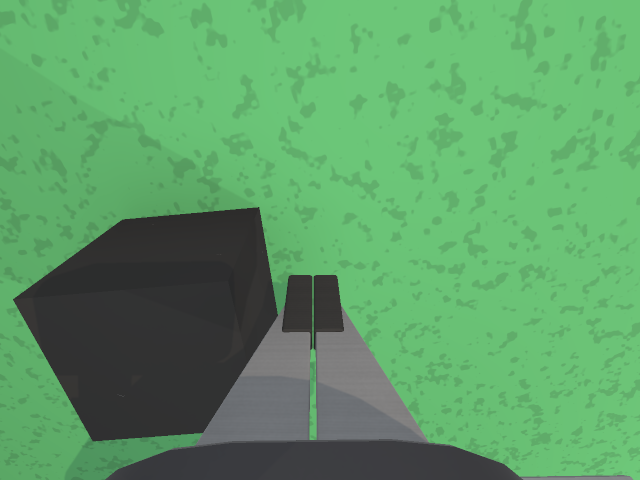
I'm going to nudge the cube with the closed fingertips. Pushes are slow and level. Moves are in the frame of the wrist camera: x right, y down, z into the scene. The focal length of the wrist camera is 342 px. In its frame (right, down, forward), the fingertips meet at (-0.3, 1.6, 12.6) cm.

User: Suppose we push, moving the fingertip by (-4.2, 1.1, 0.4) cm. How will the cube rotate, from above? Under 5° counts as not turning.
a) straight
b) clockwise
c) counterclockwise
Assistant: a
